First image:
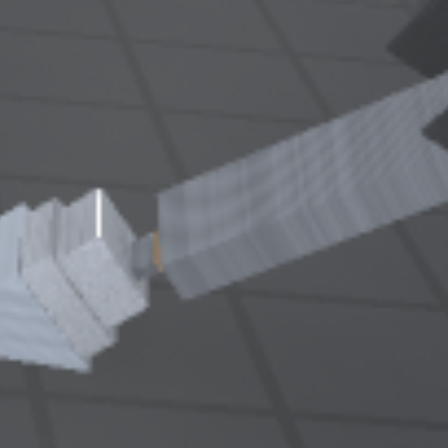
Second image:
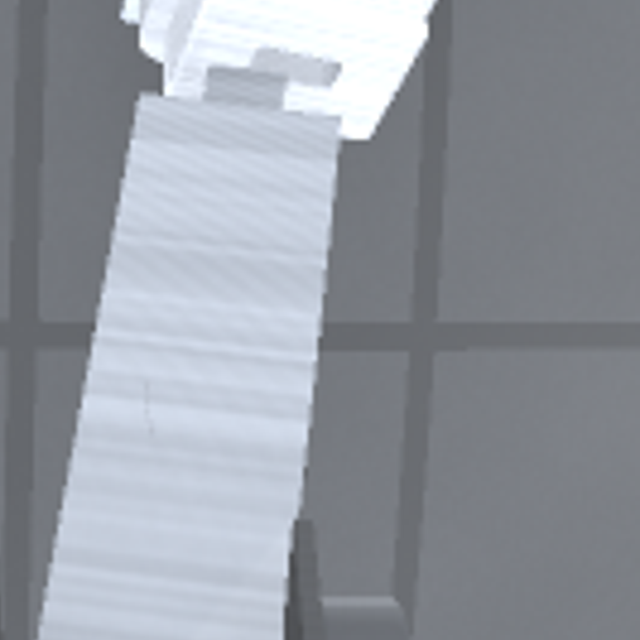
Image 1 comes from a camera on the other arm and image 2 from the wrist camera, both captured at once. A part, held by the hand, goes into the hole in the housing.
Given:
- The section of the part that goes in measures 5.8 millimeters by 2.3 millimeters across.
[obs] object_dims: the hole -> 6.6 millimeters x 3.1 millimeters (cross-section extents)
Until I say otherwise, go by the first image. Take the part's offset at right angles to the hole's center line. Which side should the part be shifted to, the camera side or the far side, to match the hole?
The far side, 2.5 mm.
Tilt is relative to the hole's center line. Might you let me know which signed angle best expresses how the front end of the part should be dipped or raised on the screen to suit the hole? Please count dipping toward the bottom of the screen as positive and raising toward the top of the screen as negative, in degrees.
+8°
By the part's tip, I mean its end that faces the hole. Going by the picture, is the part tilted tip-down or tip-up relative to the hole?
tip-up
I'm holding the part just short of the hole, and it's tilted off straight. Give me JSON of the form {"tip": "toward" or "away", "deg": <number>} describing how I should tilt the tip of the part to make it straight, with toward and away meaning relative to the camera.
{"tip": "toward", "deg": 3}
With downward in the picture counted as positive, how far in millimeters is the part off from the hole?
+2.5 mm
